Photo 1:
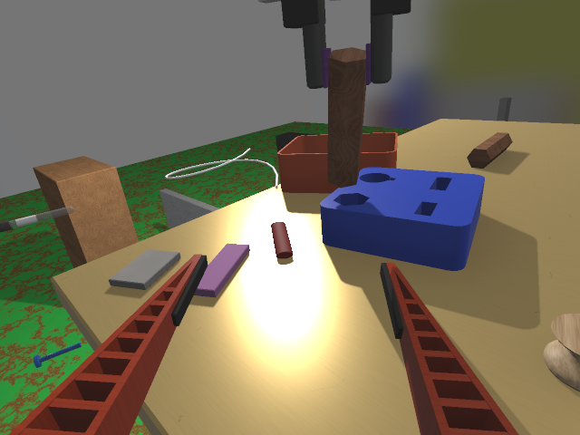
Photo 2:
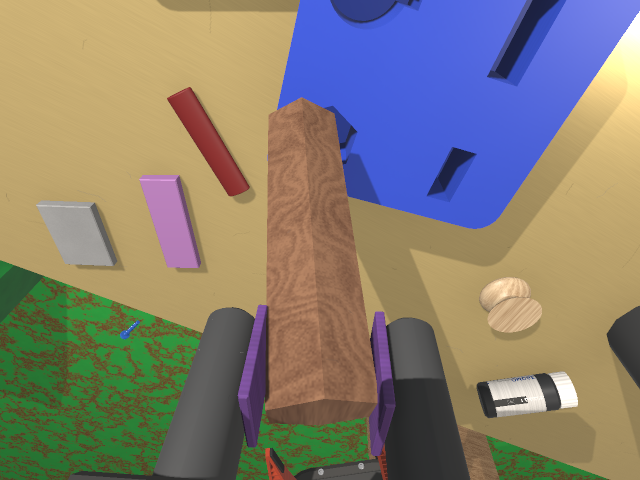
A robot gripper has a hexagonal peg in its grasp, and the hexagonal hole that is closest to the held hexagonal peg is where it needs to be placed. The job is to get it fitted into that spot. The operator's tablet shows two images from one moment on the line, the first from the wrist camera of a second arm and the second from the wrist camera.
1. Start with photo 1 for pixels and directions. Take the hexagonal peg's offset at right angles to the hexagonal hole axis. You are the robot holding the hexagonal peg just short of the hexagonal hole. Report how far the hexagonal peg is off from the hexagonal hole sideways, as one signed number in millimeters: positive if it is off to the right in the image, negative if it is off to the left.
-6.5 mm

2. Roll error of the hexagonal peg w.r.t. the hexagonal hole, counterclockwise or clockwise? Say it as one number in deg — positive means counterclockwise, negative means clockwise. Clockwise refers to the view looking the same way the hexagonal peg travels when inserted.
+14

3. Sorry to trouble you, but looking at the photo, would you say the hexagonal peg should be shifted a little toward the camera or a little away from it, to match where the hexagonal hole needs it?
toward

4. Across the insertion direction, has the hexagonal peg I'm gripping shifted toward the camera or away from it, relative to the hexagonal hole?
It has shifted away from the camera.

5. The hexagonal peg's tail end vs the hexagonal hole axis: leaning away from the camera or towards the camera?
towards

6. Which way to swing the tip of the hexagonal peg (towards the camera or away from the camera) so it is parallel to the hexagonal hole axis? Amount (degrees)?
towards, 19°

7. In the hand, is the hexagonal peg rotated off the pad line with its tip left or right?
left

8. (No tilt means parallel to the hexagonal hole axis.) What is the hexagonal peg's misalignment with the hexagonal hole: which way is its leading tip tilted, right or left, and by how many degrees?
Left, 4 degrees

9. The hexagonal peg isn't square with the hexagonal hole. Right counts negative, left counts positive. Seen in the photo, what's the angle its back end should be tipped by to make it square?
4°
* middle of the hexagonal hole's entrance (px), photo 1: (351, 199)
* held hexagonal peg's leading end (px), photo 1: (343, 178)
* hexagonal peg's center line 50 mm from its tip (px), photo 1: (345, 127)
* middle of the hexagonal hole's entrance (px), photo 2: (322, 140)
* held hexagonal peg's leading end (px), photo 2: (301, 129)
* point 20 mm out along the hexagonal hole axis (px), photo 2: (321, 158)
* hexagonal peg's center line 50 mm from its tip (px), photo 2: (308, 228)
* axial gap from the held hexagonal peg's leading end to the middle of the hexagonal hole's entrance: 15.9 mm
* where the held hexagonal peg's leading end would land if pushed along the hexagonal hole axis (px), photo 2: (304, 116)
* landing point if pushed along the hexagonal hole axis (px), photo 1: (343, 194)

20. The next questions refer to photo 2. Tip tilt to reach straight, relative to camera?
17° away from the camera.

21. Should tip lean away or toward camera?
away
